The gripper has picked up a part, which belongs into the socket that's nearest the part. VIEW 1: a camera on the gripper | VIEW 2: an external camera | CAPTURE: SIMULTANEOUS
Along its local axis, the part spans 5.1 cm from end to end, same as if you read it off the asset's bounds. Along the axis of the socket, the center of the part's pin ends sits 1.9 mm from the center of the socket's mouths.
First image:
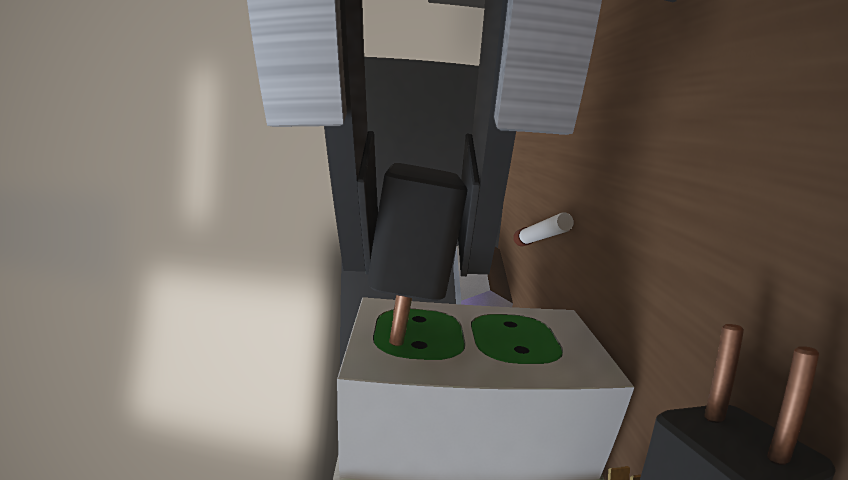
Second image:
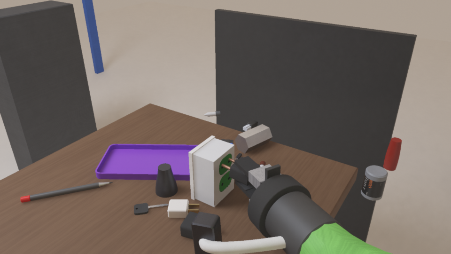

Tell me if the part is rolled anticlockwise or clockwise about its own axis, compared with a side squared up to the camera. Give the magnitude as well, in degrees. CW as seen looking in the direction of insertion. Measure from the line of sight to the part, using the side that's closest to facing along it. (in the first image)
Anticlockwise, 2°
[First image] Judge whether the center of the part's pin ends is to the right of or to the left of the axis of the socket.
Left
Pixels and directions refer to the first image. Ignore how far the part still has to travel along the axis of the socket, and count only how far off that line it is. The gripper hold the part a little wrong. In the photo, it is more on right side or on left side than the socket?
Left side
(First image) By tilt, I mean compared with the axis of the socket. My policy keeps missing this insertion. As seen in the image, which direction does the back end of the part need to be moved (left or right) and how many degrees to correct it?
Left, 6 degrees
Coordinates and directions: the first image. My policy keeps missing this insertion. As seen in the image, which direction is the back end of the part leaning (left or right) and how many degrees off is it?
Right, 6 degrees
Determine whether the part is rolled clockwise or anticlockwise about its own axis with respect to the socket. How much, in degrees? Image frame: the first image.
0°
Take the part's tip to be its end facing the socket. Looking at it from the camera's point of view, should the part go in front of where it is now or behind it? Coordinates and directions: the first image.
behind
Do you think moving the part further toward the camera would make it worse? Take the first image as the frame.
Yes
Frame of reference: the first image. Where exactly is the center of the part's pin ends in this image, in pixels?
(397, 329)
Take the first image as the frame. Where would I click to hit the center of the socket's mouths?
(419, 331)
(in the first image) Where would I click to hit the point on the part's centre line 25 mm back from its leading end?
(410, 256)
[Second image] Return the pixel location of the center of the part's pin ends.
(225, 161)
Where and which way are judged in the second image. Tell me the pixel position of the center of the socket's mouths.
(225, 164)
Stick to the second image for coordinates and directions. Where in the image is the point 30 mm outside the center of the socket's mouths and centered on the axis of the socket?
(242, 170)
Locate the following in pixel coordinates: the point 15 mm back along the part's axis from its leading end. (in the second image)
(233, 165)
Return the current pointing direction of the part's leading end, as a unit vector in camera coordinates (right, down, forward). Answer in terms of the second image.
[-0.83, -0.35, 0.44]
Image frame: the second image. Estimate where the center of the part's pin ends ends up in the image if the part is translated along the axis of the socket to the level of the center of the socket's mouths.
(224, 161)
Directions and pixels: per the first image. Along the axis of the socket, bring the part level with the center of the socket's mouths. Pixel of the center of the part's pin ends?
(397, 334)
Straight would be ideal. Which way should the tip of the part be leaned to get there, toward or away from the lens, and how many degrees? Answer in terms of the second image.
Away from the lens, 3°
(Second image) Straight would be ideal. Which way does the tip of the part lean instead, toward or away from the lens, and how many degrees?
Toward the lens, 3°
